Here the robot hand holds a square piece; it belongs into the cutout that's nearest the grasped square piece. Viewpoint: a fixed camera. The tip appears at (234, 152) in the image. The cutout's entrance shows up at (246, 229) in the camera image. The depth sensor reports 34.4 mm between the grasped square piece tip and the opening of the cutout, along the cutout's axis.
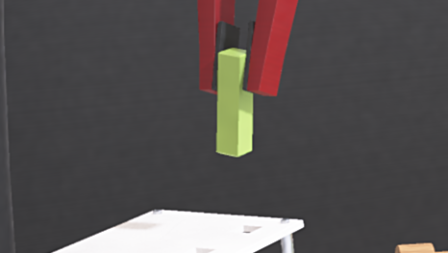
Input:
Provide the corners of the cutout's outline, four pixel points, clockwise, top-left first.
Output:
(228, 231), (243, 224), (263, 226), (249, 233)
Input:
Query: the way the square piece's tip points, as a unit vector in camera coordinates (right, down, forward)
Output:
[-0.06, 0.94, 0.33]
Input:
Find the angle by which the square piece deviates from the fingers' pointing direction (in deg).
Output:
23°
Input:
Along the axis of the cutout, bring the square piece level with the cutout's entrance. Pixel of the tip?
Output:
(242, 231)
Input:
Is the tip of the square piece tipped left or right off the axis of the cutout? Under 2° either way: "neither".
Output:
Left
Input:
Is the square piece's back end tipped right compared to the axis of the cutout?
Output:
Yes
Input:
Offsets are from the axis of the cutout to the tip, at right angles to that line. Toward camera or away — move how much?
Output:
3.4 mm away from the camera.
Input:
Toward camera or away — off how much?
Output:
3.4 mm toward the camera.
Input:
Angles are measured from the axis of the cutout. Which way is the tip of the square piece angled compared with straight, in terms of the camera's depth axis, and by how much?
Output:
Away from the camera, 6°
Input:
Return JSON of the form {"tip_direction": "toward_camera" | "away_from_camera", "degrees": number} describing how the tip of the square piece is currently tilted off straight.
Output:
{"tip_direction": "away_from_camera", "degrees": 6}
